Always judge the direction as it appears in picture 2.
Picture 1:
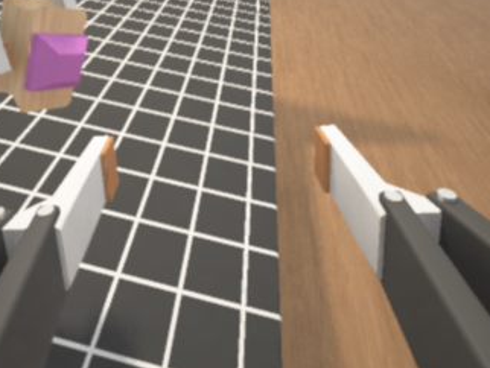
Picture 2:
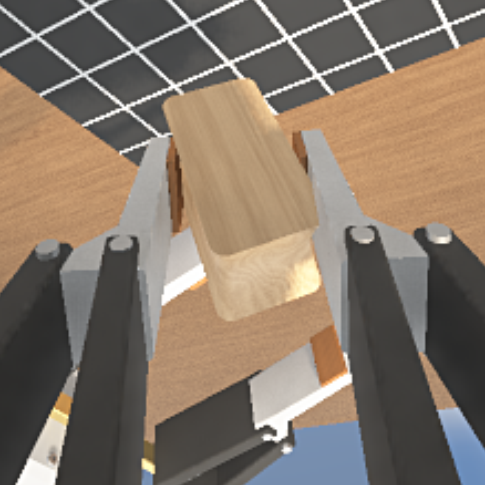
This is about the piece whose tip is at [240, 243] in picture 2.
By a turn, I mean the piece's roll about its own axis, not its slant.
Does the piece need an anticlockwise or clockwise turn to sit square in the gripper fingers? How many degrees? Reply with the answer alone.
clockwise, 17°
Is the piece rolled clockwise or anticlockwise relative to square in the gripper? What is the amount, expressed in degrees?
anticlockwise, 17°
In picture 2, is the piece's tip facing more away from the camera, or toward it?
away
